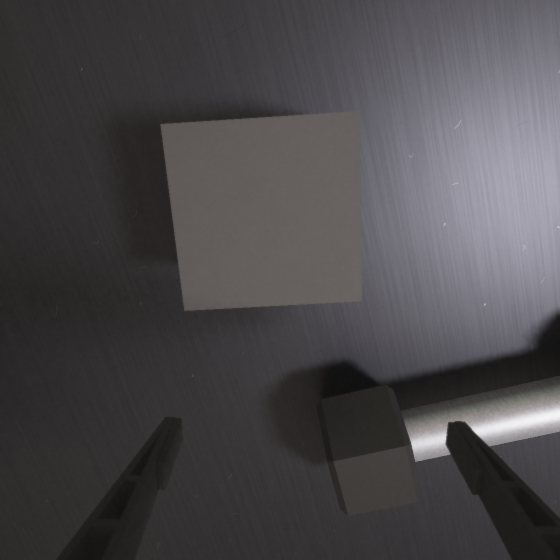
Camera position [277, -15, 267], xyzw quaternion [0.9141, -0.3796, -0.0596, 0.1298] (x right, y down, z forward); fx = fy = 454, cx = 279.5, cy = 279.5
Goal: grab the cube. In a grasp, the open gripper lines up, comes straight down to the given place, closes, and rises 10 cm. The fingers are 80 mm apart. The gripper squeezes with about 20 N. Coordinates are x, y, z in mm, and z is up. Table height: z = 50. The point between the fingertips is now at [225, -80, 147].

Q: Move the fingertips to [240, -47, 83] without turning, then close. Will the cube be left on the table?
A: No.

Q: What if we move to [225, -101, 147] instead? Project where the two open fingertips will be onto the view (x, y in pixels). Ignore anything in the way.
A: [232, 468] and [487, 472]

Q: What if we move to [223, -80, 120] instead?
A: [194, 388] and [416, 391]

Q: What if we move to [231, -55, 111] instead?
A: [163, 318] and [381, 321]

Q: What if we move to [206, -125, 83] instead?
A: [257, 429] and [429, 432]

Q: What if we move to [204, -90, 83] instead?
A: [198, 384] and [375, 387]

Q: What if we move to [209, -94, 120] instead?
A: [197, 433] and [412, 436]

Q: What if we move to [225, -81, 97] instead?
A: [210, 357] and [406, 360]
